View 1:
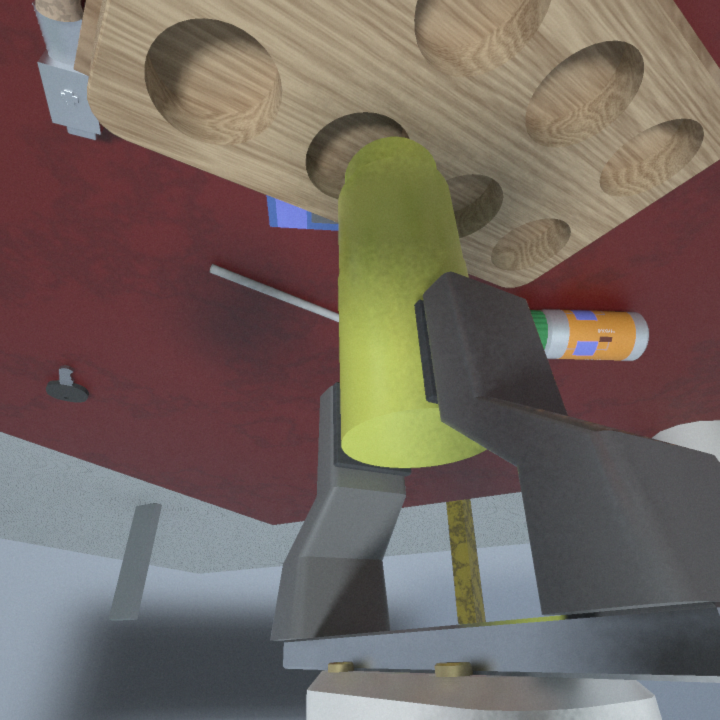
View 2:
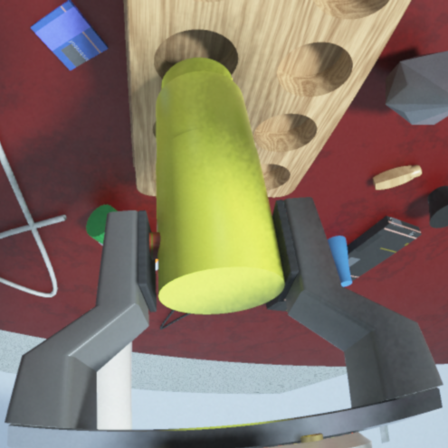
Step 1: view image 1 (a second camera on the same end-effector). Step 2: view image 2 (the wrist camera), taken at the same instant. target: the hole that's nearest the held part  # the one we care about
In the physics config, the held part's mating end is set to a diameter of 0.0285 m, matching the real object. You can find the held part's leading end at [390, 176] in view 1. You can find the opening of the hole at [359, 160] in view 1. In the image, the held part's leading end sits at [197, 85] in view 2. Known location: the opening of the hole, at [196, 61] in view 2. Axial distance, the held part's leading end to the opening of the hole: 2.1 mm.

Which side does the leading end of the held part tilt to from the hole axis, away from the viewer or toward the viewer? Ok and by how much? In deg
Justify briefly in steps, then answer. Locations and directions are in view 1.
If it were straight, the held part would be seen about 45° from end-on
It's seen about 38° from end-on
Its rear end leans 45 - 38 = 7° toward the viewer, so its leading end points away from the viewer
So: Away, 7°
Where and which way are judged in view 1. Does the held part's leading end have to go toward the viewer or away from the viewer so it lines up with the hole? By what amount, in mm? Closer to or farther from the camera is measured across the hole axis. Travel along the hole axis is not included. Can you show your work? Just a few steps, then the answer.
View 1: leading end at [390, 176], hole at [359, 160]
View 2: leading end at [197, 85], hole at [196, 61]
Let g be the gap along the axis, d the offset away from view 1's camera, and s the offset to the right in view 1
s ≈ 8.2 mm
In view 1 it looks 6.6 mm out along the axis: 0.67 g + 0.74 d - 0.03 s = 6.6
In view 2 it looks -0.5 mm across the axis (right is positive): -0.78 d + 0.63 s = -0.5
Solving: g = 2.2 mm, d = 7.3 mm
So: Toward, 7.3 mm
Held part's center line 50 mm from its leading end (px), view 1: [404, 305]
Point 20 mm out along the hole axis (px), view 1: [369, 211]
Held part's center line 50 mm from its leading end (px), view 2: [209, 183]
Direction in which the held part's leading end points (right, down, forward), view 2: [-0.04, -0.85, 0.52]
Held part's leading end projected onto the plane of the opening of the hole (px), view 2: [196, 81]
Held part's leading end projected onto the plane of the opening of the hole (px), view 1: [389, 171]
